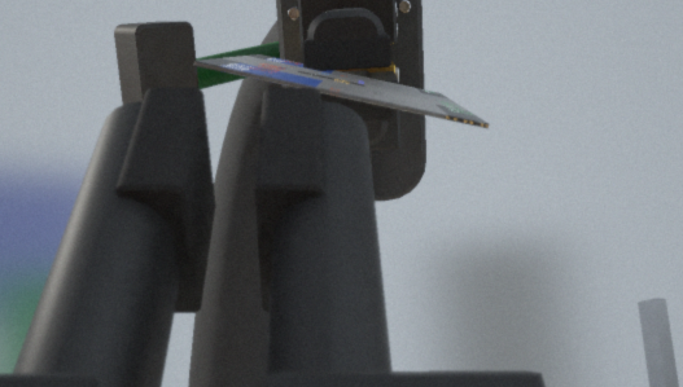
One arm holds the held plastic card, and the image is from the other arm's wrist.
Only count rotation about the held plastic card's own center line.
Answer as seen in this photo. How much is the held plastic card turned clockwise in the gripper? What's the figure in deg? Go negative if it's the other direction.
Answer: 15
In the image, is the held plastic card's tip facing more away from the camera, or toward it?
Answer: toward
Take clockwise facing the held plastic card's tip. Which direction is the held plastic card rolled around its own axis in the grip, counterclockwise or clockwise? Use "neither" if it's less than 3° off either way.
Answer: clockwise
